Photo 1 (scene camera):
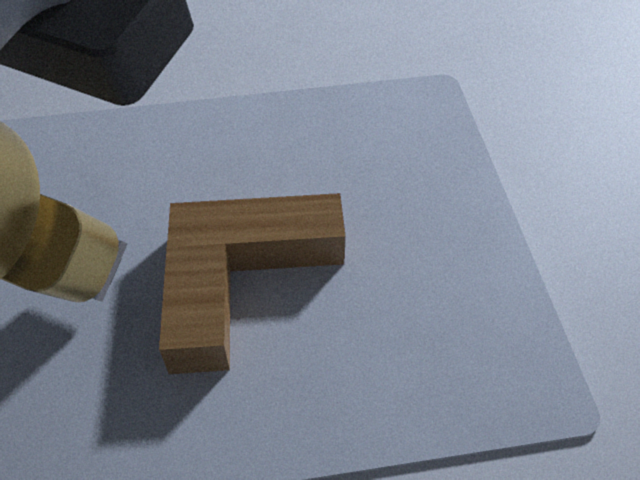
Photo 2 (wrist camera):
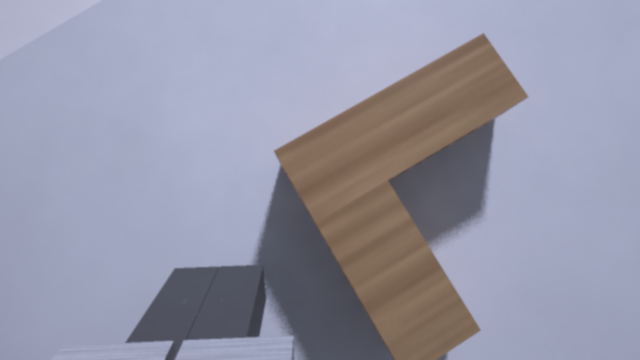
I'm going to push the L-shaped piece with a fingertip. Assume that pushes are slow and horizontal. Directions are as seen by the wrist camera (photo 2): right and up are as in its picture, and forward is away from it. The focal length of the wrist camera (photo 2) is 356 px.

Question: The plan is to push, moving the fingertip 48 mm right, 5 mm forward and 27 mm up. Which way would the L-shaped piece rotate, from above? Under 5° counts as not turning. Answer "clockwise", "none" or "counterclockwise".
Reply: none
